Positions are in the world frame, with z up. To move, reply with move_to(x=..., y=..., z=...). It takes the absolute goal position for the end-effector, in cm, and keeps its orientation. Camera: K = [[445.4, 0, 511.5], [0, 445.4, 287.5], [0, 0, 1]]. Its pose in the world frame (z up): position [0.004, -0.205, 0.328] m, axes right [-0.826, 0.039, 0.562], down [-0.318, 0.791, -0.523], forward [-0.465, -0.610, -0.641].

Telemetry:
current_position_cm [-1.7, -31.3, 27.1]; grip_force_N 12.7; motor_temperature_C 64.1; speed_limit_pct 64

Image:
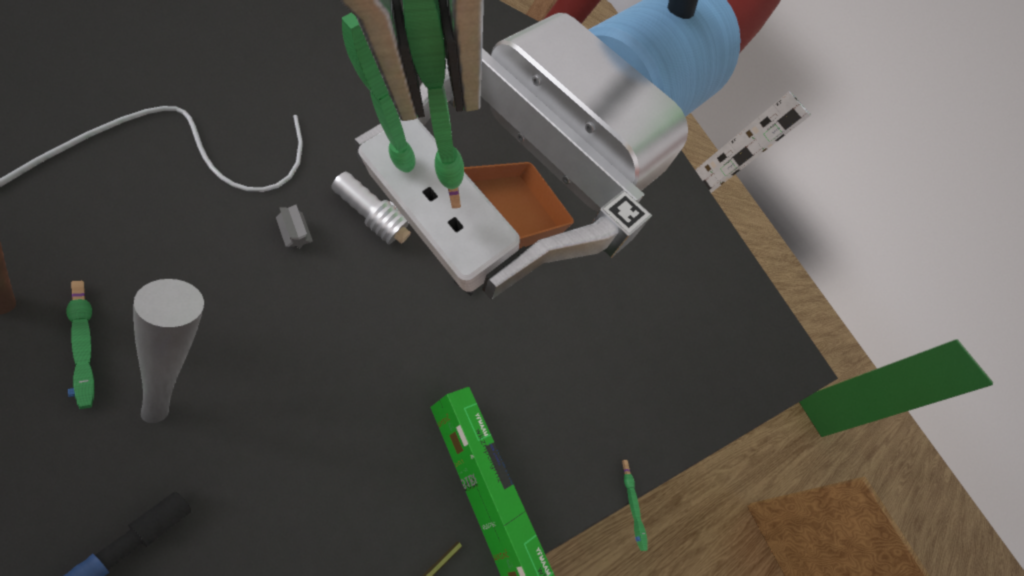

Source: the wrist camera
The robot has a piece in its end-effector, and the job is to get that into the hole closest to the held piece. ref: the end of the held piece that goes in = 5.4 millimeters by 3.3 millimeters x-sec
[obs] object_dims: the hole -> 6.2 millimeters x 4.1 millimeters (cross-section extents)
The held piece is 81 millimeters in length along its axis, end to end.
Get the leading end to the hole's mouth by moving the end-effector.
move_to(x=-2.3, y=-31.6, z=25.9)

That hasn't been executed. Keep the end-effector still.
move_to(x=-1.7, y=-31.3, z=27.1)
